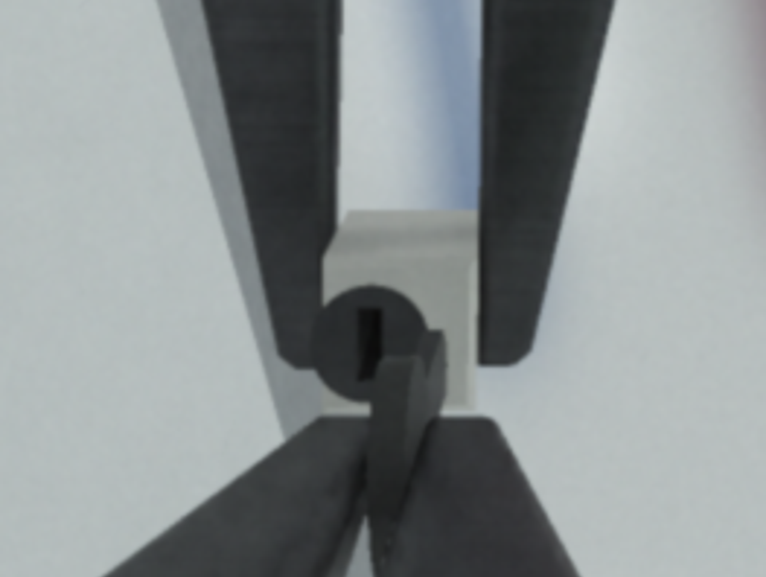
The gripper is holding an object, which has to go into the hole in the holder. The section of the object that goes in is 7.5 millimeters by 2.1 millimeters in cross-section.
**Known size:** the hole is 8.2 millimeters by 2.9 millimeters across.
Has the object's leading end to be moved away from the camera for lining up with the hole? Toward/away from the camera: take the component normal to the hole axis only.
Yes
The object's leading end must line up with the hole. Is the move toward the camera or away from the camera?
Away
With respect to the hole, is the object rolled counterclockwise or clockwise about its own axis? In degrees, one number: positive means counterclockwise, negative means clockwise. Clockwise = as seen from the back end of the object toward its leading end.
3
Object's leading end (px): [437, 355]
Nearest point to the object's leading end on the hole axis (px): [365, 360]
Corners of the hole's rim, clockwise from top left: [357, 307], [383, 307], [382, 380], [356, 380]
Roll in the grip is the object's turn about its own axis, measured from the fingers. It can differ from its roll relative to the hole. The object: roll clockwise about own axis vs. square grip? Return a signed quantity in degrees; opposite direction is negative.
-3
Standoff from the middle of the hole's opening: 6 mm
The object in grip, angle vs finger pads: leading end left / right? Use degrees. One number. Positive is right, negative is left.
0
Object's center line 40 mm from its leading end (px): [387, 512]
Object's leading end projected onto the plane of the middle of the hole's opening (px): [439, 339]
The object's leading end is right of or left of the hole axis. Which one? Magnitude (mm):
Right, 8 mm
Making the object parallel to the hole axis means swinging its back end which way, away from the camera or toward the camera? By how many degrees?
Toward, 2°
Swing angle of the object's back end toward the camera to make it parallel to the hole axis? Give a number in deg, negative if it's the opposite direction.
2
